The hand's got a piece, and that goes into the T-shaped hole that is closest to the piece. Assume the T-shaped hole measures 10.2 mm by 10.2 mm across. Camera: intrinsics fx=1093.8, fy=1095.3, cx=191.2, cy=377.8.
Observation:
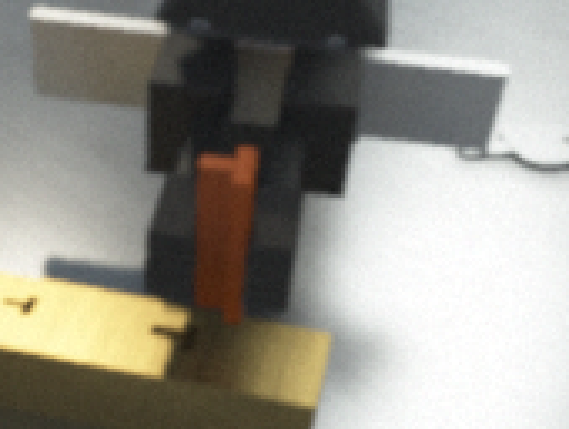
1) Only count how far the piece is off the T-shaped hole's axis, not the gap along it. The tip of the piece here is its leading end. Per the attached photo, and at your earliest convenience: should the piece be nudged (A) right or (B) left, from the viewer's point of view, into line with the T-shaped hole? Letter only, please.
B
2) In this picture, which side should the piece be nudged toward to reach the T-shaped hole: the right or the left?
It should be nudged toward the left.
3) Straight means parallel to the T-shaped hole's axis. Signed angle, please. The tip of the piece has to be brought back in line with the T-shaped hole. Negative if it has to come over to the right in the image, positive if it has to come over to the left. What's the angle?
2°
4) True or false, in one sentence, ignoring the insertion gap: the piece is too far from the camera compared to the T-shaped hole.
True, it is too far from the camera.
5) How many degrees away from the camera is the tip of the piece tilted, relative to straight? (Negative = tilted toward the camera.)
13°
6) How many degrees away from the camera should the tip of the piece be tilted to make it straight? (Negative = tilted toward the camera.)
-13°
